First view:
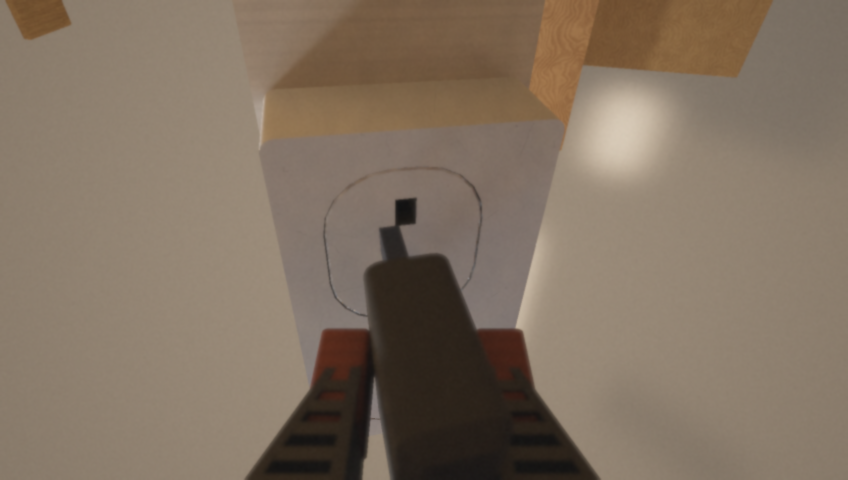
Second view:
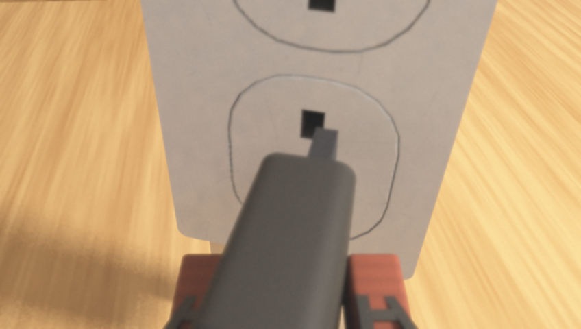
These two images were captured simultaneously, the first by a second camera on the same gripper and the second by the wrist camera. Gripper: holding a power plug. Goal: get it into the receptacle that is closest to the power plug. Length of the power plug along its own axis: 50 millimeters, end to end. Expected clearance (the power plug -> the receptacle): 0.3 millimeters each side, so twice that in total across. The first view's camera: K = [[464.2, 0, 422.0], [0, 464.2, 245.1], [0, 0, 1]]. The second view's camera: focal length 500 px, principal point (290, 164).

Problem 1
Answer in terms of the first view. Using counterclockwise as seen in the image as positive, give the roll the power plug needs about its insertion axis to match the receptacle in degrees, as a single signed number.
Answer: -2
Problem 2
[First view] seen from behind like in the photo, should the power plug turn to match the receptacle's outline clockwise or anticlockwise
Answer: clockwise
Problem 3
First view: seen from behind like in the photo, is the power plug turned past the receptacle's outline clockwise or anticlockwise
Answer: anticlockwise
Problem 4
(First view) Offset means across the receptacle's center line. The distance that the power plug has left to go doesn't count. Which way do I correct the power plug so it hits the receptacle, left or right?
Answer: right
